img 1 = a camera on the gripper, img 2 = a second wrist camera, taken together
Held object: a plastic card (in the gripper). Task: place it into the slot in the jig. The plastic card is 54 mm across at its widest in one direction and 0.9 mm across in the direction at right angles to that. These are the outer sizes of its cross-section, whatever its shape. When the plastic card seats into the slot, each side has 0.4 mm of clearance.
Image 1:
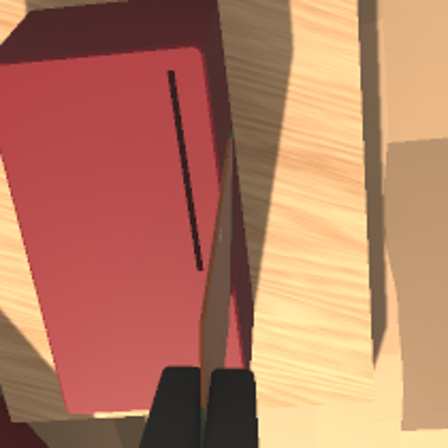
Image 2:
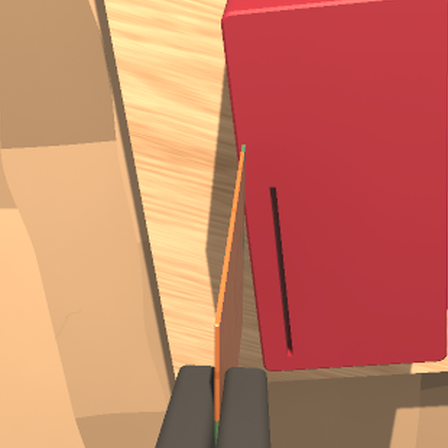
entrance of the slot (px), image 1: (186, 176)
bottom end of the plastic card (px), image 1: (229, 230)
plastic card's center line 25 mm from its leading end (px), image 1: (223, 278)
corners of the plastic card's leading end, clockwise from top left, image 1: (229, 135), (232, 136), (229, 314), (226, 314)
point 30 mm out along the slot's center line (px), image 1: (173, 231)
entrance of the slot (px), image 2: (282, 276)
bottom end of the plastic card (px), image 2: (242, 237)
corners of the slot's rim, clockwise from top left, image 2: (269, 189), (276, 189), (293, 354), (287, 354)
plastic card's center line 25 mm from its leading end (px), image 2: (236, 284)
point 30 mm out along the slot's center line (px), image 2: (279, 334)
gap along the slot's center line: 2.9 mm
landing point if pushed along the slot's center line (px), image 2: (243, 233)
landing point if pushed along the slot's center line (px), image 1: (230, 224)
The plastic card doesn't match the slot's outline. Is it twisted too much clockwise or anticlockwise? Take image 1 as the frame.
clockwise
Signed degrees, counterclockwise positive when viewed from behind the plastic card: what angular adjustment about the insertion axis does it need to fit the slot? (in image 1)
+7
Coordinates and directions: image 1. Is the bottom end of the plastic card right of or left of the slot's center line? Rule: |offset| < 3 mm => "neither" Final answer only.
right
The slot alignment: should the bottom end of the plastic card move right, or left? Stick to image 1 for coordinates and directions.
left
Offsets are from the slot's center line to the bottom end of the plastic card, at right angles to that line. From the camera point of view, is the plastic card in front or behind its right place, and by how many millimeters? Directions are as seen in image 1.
Behind, 11.3 mm
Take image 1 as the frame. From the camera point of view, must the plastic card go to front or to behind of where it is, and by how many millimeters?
To front, 11.3 mm
